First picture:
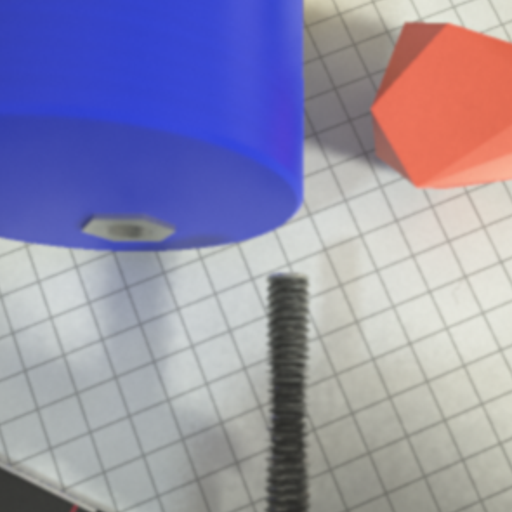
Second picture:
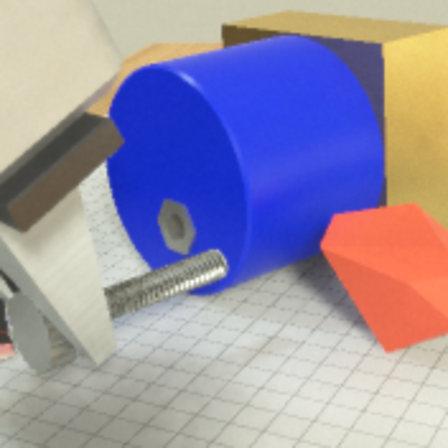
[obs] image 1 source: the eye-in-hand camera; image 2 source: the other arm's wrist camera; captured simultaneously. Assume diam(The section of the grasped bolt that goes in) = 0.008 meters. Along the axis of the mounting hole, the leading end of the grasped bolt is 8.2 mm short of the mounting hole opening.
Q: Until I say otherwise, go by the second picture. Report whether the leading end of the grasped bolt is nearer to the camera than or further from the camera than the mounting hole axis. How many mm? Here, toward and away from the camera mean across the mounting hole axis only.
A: 26 mm nearer
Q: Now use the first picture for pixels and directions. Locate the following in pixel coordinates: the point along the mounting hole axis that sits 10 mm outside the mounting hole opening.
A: (125, 286)
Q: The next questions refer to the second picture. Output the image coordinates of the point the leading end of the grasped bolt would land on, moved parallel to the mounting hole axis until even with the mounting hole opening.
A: (242, 254)
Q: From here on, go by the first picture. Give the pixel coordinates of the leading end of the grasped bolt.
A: (288, 276)
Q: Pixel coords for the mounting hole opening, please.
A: (128, 231)
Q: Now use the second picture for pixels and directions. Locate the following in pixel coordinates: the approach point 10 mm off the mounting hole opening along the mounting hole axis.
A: (146, 236)
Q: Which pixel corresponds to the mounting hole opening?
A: (174, 227)
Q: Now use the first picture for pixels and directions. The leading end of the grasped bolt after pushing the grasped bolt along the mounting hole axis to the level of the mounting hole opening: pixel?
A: (288, 231)
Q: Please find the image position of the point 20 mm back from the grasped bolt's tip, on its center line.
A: (288, 391)
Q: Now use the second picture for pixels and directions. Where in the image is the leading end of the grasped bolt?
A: (218, 263)
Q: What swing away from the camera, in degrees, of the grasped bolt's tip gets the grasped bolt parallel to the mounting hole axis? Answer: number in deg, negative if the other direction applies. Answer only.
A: 0
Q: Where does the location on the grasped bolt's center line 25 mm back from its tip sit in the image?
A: (138, 292)
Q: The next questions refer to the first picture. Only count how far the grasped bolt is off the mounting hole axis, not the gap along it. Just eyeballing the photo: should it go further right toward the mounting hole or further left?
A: It should go further left.
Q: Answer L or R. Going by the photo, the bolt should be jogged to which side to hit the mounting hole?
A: L
